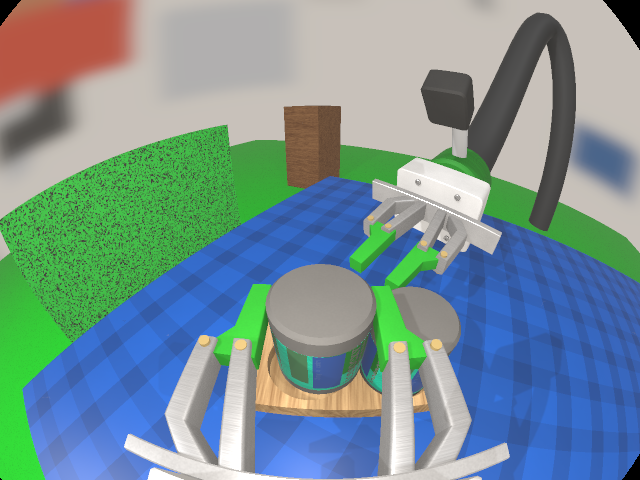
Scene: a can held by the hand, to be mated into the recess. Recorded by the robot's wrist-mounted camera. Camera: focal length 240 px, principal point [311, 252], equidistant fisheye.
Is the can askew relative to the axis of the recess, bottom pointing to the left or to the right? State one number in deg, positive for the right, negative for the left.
0
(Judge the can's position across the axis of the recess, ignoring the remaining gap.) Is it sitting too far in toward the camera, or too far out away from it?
Too far in toward the camera
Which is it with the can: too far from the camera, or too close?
Too close to the camera, 1.6 mm.
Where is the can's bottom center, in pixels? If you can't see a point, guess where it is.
[319, 358]
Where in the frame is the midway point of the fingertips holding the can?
[321, 293]
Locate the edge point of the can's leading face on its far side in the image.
[319, 329]
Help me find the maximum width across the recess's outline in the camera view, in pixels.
85 px
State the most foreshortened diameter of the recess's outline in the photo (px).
71 px
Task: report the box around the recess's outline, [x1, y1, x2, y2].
[267, 328, 352, 400]
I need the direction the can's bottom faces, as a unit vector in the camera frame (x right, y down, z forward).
[0.01, 0.82, 0.57]
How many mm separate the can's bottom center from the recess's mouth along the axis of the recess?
5.8 mm
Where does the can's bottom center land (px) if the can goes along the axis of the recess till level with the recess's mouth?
[319, 363]
